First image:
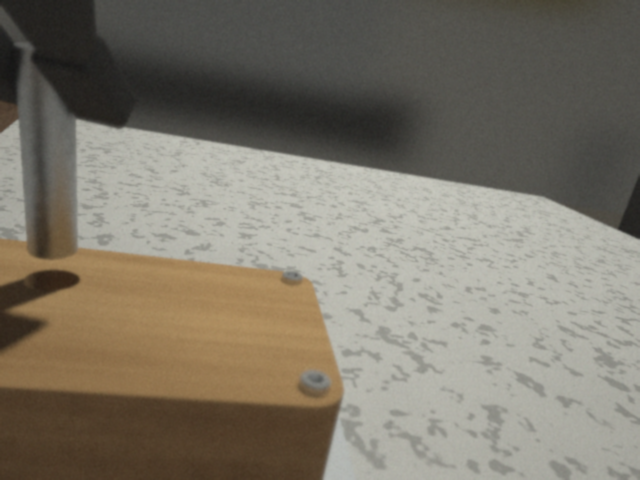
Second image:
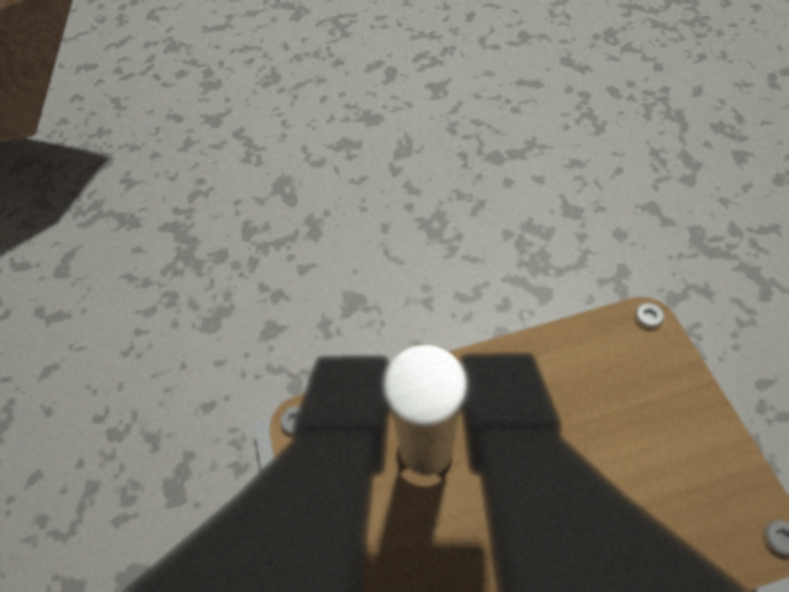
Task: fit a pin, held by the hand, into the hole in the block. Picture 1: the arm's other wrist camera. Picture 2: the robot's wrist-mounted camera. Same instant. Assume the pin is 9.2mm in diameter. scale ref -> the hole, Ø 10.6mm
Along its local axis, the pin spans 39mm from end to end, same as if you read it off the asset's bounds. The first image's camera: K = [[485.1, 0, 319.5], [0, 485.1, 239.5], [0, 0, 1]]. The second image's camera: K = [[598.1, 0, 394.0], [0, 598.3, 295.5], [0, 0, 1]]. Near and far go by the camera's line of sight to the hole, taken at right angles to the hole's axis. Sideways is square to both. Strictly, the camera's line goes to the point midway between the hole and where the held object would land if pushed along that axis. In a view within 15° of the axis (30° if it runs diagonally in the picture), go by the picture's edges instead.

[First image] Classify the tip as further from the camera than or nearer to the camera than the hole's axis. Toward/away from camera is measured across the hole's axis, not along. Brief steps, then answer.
The first image: tip at (53, 248), hole at (52, 279)
The second image: tip at (426, 449), hole at (424, 457)
Let g be the gap along the axis, d the offset away from the first image's camera, and s the offset to the right in the first image
s ≈ 0.1 mm
In the first image it looks 6.3 mm out along the axis: 0.91 g + 0.42 d = 6.3
In the second image it looks 1.3 mm out along the axis: 0.29 g + 0.83 d + 0.47 s = 1.3
Solving: g = 7.4 mm, d = -1.1 mm
Answer: nearer
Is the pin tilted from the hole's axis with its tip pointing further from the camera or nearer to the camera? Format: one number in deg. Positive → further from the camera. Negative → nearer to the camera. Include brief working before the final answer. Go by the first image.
If it were straight, the pin would be seen about 68° from end-on
It's seen about 62° from end-on
Its tail end leans 68 - 62 = 6° nearer to the camera, so its tip points further from the camera
Answer: 6
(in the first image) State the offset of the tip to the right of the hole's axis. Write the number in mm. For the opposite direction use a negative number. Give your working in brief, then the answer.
Tip at (53, 248), hole at (52, 279)
Gap along the axis ≈ 7.5 mm
Pushed straight in, it lands at (52, 281)
Its miss has a component of 0.3 px to the right
Scale that way ≈ 5.39 px/mm
Offset = 0.3 / 5.39 = 0.1 mm
Answer: 0.1
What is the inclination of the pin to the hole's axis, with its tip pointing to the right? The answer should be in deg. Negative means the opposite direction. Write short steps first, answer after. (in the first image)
Tip at (53, 248)
30 mm back along its center line: (47, 102)
If it were straight, that would be at (55, 100)
The difference has a component of 8.4 px to the left
At about 6.27 px/mm, that's 8.4 / 6.27 = 1.3 mm
Its tail end leans asin(1.3 / 30) = 2° that way, so its tip points to the right
Answer: 2
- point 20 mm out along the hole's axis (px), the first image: (53, 188)
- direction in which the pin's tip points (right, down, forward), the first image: [-0.19, 0.89, 0.41]
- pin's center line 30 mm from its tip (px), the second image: (425, 404)
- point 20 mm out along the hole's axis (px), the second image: (419, 419)
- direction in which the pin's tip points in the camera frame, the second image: [0.05, 0.43, 0.90]
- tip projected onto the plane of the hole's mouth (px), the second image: (427, 461)
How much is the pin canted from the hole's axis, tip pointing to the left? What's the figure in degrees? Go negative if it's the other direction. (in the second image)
1
